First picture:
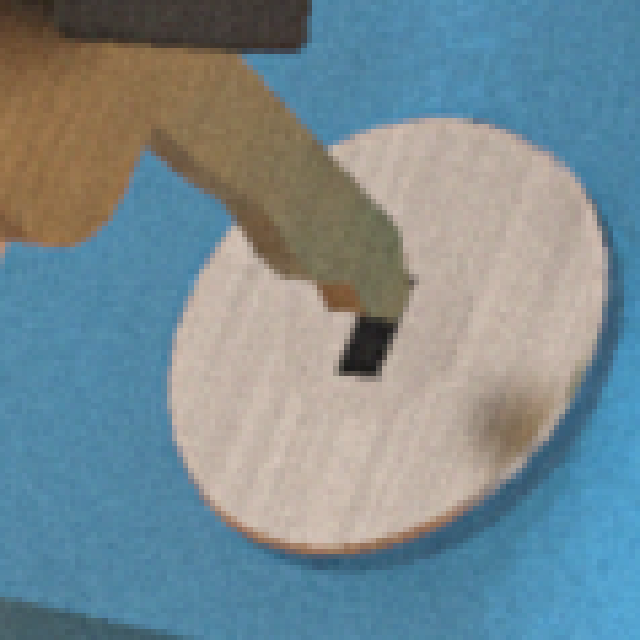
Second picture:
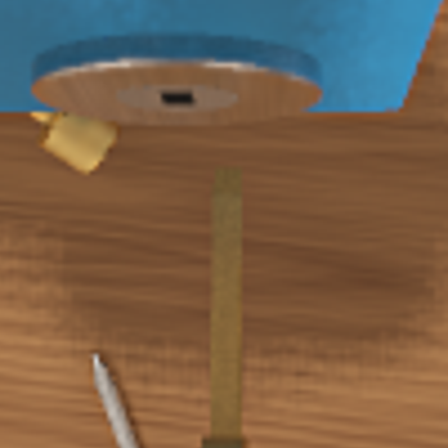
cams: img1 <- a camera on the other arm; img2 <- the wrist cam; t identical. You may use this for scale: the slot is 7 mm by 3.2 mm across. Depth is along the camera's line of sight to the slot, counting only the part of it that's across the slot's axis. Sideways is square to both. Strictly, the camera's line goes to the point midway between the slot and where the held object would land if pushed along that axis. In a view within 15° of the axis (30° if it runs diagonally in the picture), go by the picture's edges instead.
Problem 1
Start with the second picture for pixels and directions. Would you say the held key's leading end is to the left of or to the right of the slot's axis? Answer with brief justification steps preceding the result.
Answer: Tip at (228, 170), slot at (177, 98)
Gap along the axis ≈ 7.1 mm
Pushed straight in, it lands at (229, 101)
Its miss has a component of 51.9 px to the right
Scale that way ≈ 9.75 px/mm
Offset = 51.9 / 9.75 = 5.3 mm
=> Right
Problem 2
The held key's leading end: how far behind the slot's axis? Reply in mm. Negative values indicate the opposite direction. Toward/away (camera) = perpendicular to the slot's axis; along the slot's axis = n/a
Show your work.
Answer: The second picture: tip at (228, 170), slot at (177, 98)
The first picture: tip at (384, 302), slot at (376, 326)
Let g be the gap along the axis, d the offset away from the second picture's camera, and s the offset to the right in the second picture
s ≈ 5.3 mm
In the second picture it looks 7.2 mm out along the axis: 0.98 g + 0.21 d = 7.2
In the first picture it looks 1.3 mm across the axis (right is positive): -0.89 d + 0.46 s = 1.3
Solving: g = 7.1 mm, d = 1.3 mm
=> 1.3
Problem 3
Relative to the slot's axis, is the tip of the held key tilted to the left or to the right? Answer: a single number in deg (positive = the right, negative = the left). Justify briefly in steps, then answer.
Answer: Tip at (228, 170)
20 mm back along its center line: (226, 374)
If it were straight, that would be at (226, 374)
The difference has a component of 0.0 px to the right
At about 10.26 px/mm, that's 0.0 / 10.26 = 0.0 mm
Its tail end leans asin(0.0 / 20) = 0° that way
=> 0
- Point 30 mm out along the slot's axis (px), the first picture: (112, 59)
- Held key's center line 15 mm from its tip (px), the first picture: (256, 169)
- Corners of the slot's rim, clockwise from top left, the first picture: (374, 272), (418, 278), (378, 381), (333, 374)
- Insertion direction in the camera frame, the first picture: [0.47, 0.42, 0.78]
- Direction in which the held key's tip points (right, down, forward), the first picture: [0.47, 0.42, 0.78]
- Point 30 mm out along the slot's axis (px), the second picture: (170, 404)
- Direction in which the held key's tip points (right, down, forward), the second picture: [0.00, -0.95, 0.30]
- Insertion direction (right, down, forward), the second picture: [0.00, -0.95, 0.30]
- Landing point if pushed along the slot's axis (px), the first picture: (440, 359)
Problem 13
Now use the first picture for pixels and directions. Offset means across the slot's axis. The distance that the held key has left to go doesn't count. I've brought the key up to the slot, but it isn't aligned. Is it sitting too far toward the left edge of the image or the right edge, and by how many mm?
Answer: The right edge, 1.4 mm
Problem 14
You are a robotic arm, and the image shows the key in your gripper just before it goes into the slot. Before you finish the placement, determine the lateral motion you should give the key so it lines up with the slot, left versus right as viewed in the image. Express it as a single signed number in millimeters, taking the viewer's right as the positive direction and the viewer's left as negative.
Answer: -1.4 mm
